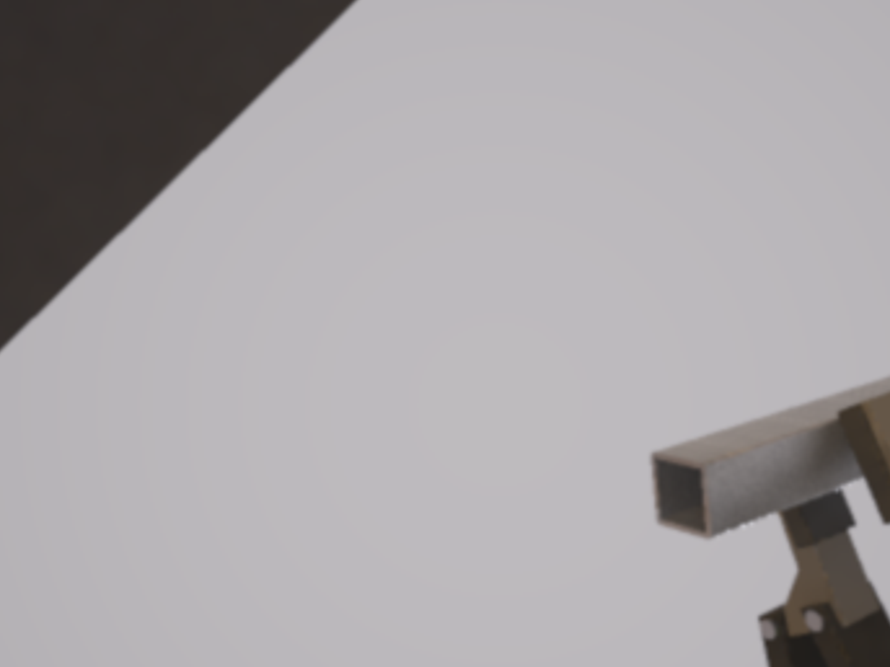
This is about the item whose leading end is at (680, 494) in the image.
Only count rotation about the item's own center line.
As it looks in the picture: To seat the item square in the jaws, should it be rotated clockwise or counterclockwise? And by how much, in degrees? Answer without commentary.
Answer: counterclockwise, 25°
